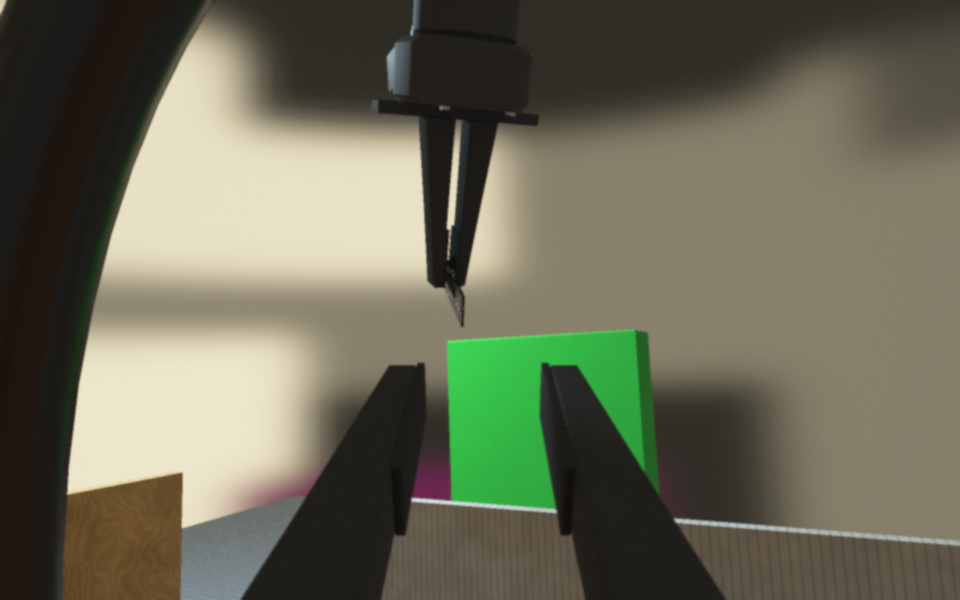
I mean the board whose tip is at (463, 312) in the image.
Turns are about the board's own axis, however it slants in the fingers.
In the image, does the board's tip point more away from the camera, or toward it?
toward
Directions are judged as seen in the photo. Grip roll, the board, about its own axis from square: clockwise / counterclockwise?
counterclockwise
